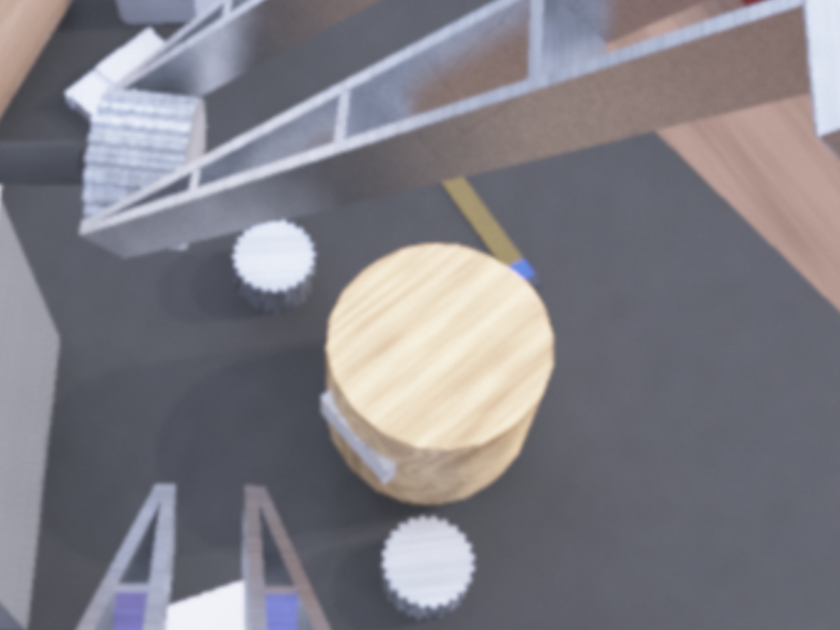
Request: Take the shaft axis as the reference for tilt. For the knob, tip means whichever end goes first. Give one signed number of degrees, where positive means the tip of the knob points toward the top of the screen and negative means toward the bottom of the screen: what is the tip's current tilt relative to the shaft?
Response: 6
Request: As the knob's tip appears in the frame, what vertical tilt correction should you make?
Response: Tip tilted down
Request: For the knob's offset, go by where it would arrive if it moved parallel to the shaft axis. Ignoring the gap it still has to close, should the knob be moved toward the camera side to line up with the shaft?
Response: No
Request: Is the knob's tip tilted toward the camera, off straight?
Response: No.
